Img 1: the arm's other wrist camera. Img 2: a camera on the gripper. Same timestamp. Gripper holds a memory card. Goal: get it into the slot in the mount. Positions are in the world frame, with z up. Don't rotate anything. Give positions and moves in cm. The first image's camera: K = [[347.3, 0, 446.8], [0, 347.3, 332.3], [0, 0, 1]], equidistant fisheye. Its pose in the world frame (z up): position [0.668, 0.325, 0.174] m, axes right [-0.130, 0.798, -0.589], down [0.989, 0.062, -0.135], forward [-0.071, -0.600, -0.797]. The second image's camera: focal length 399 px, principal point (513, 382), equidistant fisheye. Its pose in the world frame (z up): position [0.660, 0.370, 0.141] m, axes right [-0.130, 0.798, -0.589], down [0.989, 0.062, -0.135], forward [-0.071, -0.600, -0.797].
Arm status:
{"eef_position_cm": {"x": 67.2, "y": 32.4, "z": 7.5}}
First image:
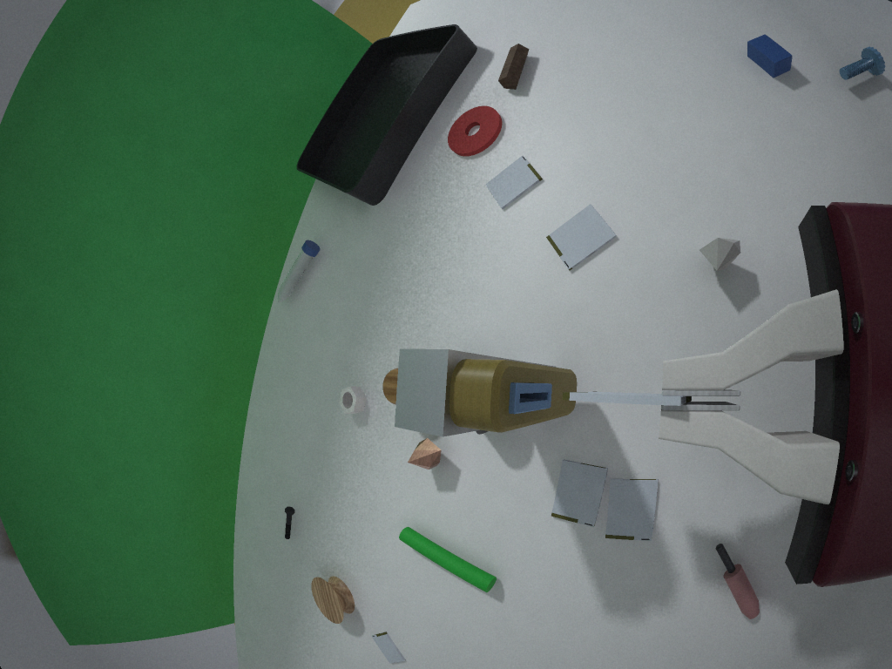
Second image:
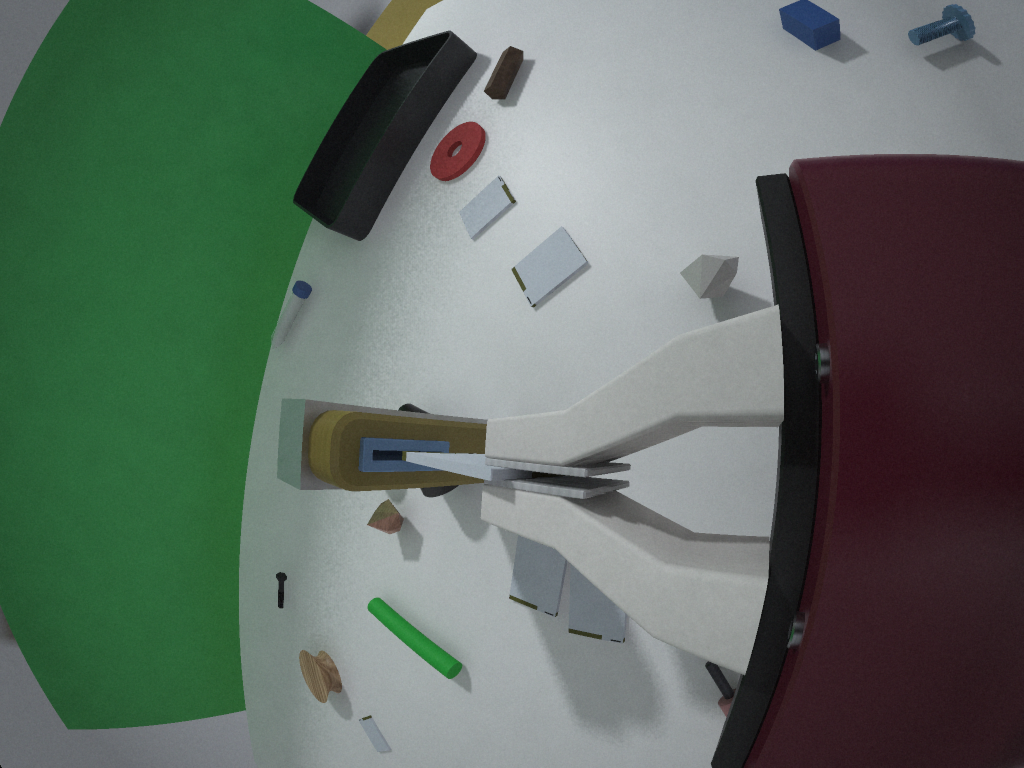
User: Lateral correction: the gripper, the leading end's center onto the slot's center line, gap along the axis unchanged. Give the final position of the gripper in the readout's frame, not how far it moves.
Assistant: {"x": 67.3, "y": 32.4, "z": 7.4}
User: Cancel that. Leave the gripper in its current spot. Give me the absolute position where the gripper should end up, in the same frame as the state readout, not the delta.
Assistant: {"x": 67.2, "y": 32.4, "z": 7.5}
